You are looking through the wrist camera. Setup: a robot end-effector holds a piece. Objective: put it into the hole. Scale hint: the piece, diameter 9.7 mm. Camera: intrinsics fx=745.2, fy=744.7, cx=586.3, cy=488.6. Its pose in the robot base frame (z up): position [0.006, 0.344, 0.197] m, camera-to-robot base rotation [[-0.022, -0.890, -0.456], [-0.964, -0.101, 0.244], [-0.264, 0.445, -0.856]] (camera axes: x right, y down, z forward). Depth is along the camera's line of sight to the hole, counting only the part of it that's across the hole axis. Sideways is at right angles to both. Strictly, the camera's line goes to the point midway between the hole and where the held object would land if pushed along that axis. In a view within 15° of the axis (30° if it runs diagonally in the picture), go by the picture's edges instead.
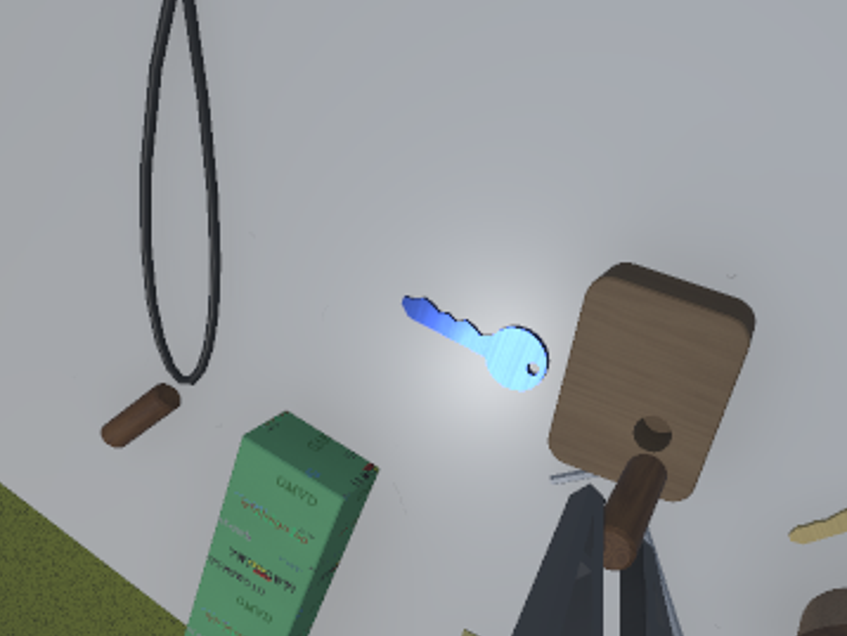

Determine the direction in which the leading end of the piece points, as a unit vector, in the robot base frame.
[0.00, 0.00, -1.00]
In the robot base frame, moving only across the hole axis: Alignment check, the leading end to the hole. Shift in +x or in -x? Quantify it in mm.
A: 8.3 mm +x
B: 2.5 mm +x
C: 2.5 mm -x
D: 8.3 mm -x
C
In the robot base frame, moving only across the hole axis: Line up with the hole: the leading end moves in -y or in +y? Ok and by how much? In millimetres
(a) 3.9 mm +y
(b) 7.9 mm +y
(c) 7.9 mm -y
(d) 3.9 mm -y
a
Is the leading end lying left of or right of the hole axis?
Right
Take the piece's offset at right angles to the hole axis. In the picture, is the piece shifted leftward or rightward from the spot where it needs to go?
It's shifted rightward.
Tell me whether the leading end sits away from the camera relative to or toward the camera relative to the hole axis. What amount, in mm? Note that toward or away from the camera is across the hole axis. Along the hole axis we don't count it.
Toward, 3.8 mm
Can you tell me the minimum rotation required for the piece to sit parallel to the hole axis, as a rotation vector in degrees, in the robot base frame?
[0, 0, 0]
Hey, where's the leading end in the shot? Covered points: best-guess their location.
(646, 472)
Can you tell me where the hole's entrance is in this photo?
(652, 434)
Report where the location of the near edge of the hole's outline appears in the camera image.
(660, 417)
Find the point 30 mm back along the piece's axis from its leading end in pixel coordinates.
(615, 538)
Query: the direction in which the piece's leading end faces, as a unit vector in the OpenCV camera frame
[0.27, -0.44, 0.86]
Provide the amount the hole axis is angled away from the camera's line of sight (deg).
25 deg
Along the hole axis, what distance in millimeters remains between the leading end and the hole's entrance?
27.7 mm
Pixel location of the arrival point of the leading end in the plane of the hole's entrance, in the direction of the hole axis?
(667, 426)
